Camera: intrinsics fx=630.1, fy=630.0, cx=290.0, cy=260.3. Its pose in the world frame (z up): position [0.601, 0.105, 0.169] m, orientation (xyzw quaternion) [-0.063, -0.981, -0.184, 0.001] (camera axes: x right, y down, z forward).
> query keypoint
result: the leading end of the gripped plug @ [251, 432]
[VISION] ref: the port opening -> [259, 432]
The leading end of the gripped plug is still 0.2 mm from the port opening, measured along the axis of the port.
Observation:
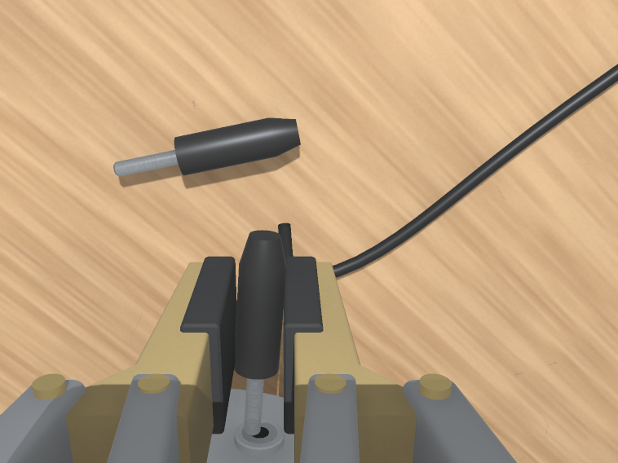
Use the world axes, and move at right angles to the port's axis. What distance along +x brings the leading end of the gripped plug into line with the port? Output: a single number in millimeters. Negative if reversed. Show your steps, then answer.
Move right ≈ 1.8 mm, along [-0.99, 0.16, -0.01]
Move to the far side ≈ 0.1 mm, along [0.01, 0.00, -1.00]
x: 1.8 × -0.99 + 0.1 × 0.01 = -1.8 mm
Answer: -1.8
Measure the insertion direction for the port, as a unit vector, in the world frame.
[0.16, 0.99, 0.00]
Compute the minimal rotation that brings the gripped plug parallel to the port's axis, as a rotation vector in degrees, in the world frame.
[0, 0, 2]
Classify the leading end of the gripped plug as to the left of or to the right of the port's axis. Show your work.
Leading end at [251, 432], port at [259, 432]
Gap along the axis ≈ 0.2 mm
Pushed straight in, it lands at [251, 432]
Its miss has a component of 7.6 px left
Scale that way ≈ 4.13 px/mm
Offset = 7.6 / 4.13 = 1.8 mm
Answer: left
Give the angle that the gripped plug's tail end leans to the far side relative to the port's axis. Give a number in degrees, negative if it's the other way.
0
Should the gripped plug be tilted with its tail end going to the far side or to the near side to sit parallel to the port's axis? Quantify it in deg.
0°
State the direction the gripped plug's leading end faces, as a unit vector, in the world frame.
[0.20, 0.98, 0.00]
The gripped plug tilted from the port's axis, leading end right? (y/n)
no
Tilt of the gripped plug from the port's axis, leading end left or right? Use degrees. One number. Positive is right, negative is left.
-2
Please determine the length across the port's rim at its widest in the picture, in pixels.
19 px
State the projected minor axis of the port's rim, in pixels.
12 px
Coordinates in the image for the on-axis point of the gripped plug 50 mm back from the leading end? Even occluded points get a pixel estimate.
[264, 237]
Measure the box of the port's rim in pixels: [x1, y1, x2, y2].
[250, 426, 269, 438]
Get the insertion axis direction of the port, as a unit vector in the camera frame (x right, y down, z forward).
[-0.04, 0.93, 0.36]
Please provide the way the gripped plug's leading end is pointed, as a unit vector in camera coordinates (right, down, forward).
[-0.08, 0.93, 0.36]
